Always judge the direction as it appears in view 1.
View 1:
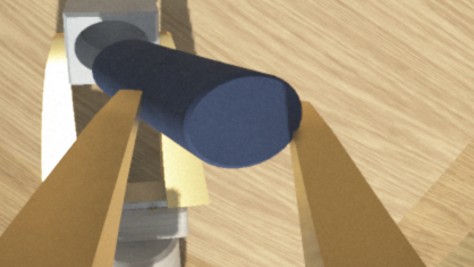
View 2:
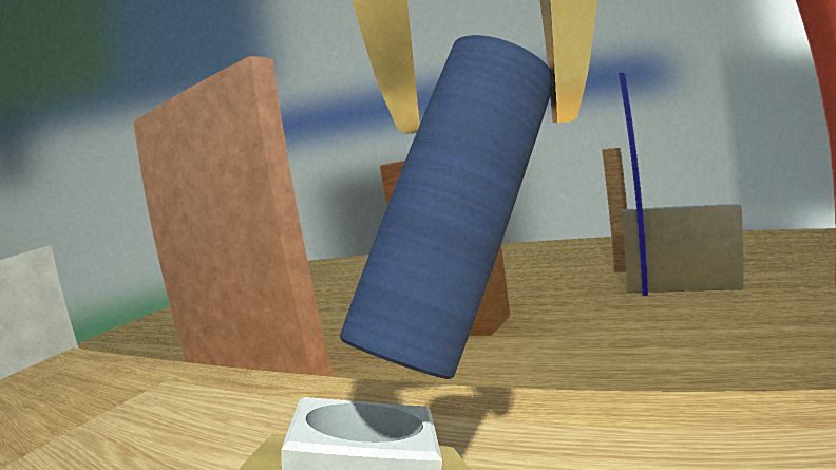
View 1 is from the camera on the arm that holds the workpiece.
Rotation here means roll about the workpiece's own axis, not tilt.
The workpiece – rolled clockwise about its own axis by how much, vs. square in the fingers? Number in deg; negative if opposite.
-6
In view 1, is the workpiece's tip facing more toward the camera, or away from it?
Away
